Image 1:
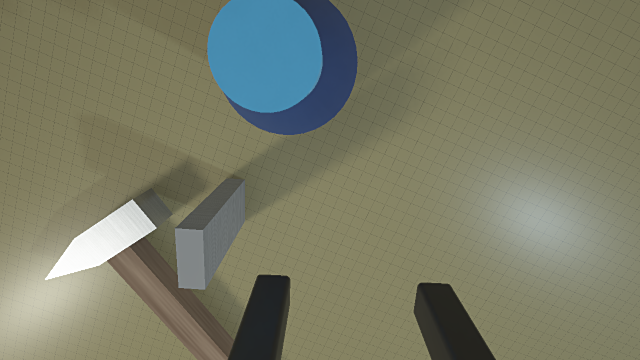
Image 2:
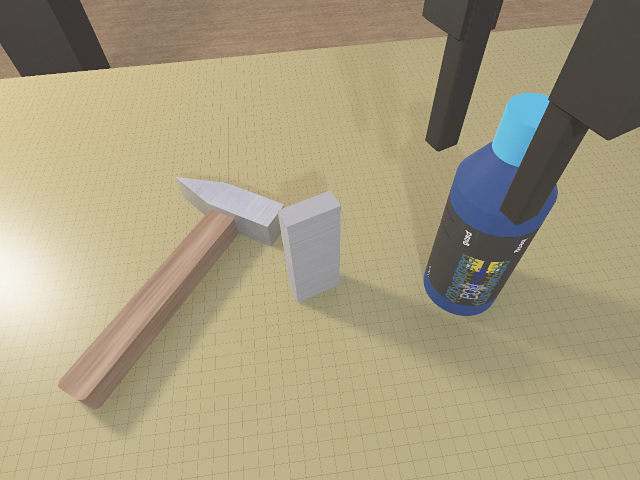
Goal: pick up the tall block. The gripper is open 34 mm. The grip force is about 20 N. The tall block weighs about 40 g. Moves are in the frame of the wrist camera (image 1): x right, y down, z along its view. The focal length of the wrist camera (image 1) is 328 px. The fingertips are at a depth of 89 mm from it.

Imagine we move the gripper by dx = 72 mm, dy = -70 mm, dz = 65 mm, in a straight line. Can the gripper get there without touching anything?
Yes

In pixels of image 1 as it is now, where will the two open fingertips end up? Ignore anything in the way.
(456, 96) and (528, 100)

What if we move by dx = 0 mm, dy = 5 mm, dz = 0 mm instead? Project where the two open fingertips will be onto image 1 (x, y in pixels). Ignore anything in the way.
(290, 308) and (414, 315)

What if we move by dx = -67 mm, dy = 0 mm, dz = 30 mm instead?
(115, 263) and (208, 268)

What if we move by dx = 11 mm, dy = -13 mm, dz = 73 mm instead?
(325, 214) and (394, 218)

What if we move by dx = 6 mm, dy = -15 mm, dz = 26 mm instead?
(314, 223) and (410, 228)

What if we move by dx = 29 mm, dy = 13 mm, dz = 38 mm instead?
(372, 291) and (460, 295)

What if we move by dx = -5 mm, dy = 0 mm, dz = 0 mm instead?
(272, 291) and (396, 297)

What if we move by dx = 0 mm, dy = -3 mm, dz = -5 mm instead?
(288, 285) and (421, 292)
